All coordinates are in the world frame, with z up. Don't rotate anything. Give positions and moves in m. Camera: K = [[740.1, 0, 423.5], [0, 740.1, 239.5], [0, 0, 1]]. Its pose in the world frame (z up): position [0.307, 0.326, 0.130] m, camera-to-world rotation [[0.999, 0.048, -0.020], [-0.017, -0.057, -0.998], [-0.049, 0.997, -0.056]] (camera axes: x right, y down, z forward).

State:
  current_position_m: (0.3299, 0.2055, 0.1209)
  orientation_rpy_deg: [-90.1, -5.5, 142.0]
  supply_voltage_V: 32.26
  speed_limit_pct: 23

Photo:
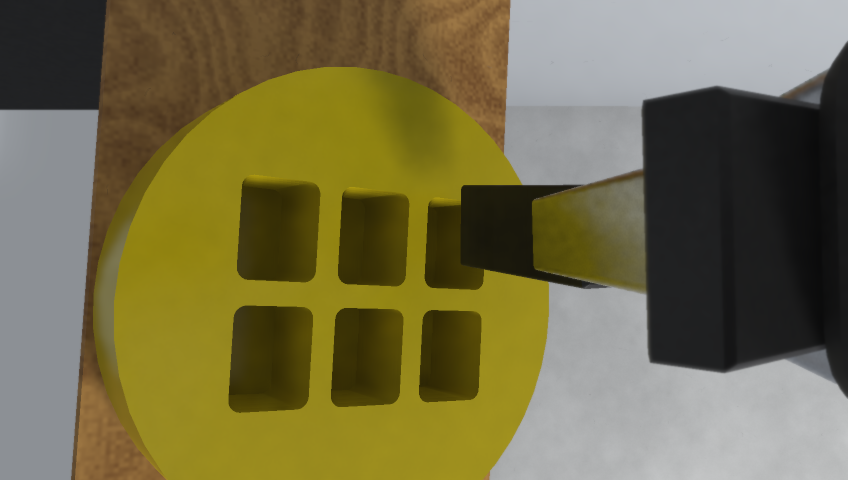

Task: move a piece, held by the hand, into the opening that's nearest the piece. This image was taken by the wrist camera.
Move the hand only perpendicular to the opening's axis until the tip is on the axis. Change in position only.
(-0.0003, 0.0002, 0.0038)

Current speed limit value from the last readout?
23%
